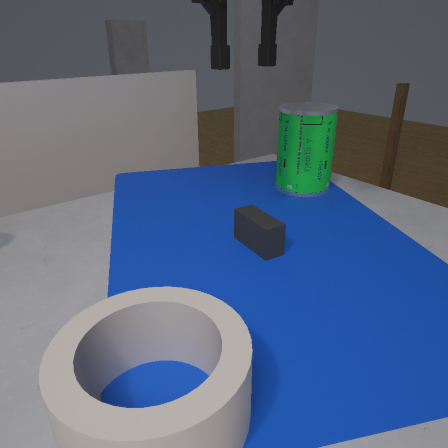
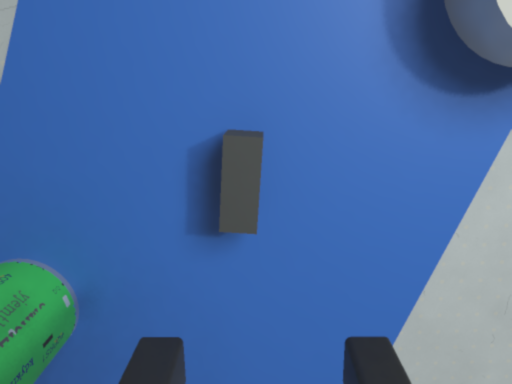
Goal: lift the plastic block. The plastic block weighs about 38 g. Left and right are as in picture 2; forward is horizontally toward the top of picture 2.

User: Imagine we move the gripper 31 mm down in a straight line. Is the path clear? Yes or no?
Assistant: Yes
